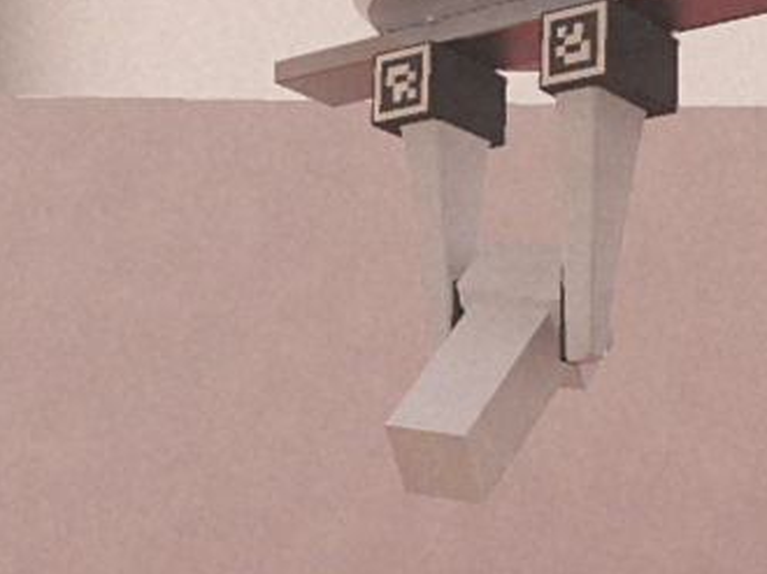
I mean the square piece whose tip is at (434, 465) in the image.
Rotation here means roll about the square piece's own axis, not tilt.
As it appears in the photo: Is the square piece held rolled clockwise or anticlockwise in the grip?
clockwise
